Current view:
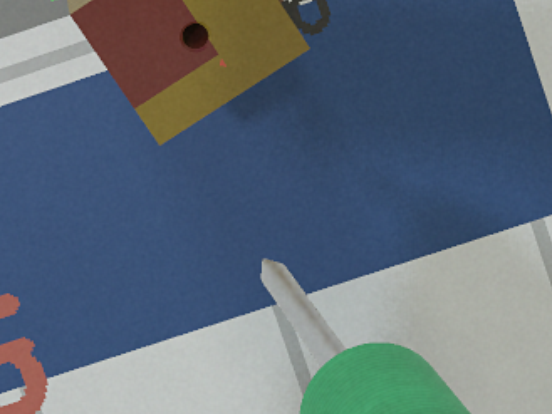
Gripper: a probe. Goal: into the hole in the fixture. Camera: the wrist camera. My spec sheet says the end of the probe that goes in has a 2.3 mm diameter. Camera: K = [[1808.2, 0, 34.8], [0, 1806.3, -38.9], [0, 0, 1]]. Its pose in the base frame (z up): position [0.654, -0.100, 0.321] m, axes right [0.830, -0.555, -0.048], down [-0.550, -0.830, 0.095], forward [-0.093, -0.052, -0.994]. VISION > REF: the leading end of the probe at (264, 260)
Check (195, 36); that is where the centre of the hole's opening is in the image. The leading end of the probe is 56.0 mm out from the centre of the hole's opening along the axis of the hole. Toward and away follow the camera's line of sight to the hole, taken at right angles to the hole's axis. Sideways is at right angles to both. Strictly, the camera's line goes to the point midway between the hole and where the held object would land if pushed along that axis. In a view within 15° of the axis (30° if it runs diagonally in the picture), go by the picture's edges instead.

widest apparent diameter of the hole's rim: 26 px
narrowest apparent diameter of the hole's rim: 25 px
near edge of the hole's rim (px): (190, 25)
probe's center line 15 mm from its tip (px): (313, 329)
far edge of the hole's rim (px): (200, 48)
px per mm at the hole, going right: 8.7
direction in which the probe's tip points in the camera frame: [-0.13, -0.19, 0.97]
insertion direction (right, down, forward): [-0.02, -0.20, 0.98]
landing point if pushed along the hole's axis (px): (194, 87)
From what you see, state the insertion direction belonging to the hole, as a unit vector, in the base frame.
[0.00, 0.12, -0.99]
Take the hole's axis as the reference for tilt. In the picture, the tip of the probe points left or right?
left
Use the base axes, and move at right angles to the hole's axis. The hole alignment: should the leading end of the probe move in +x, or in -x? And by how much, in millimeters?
3.4 mm +x
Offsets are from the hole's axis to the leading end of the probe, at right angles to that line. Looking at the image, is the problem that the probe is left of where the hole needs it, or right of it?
It's left of it.
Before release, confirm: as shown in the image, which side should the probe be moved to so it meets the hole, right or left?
Right
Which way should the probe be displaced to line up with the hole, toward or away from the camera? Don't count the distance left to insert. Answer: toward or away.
toward
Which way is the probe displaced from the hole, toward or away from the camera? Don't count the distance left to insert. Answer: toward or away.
away
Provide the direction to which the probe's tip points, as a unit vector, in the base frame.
[-0.09, 0.18, -0.98]
